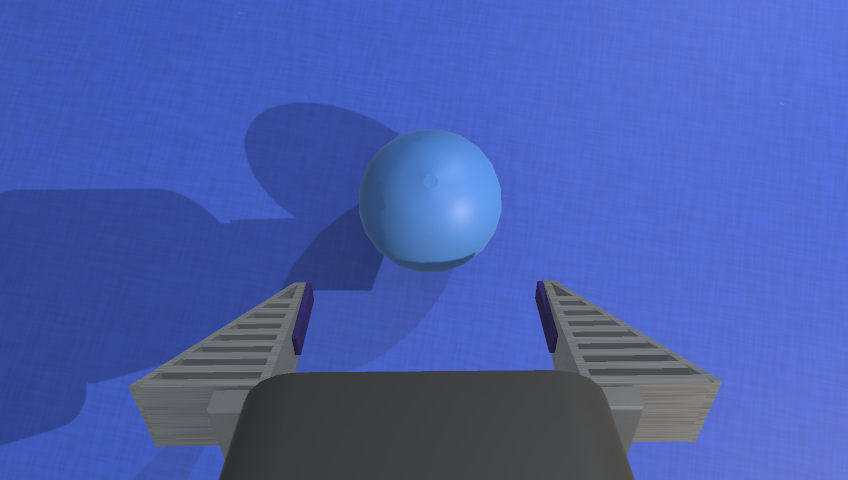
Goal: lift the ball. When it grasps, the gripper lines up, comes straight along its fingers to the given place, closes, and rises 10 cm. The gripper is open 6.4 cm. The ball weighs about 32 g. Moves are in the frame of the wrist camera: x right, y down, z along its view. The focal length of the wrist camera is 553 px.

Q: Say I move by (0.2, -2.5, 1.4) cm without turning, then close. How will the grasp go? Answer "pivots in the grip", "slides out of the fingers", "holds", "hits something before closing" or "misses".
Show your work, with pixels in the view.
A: Open fingertips: (328, 207) and (532, 205)
Their height above the table: 3.1 cm
Way in: clear.
The fingers overlap it by 1.5 cm from their tips.
Width at the pads: 4.2 cm
Once gripped, the pads press on it about 25° from head-on.
Weight: about 32 g
Center of mass: (430, 201)
The pads can hold that.
Answer: holds
